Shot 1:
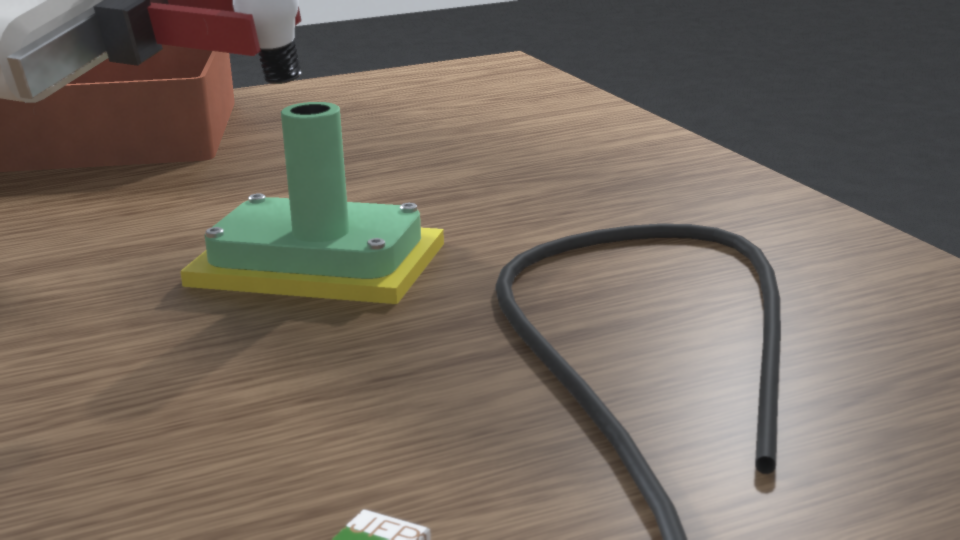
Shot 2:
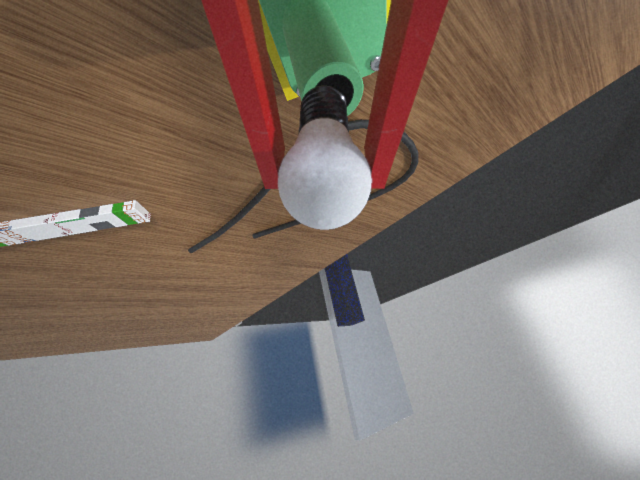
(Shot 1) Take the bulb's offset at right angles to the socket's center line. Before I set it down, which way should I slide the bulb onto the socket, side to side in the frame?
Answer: Right
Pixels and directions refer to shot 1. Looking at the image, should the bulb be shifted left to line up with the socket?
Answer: No
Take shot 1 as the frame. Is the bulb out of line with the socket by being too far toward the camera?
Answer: Yes
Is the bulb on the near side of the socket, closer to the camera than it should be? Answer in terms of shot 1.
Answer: Yes
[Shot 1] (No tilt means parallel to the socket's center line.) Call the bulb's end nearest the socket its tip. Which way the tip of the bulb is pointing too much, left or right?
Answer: It points too much to the right.
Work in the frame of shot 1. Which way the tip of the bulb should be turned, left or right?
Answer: It should be turned to the left.
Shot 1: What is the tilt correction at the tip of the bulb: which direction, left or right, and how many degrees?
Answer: Left, 6.9°
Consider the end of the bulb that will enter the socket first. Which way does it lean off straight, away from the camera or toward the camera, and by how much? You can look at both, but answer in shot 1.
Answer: Away from the camera, 8.9°
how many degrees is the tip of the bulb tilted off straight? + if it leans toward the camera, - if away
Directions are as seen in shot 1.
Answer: -8.9°
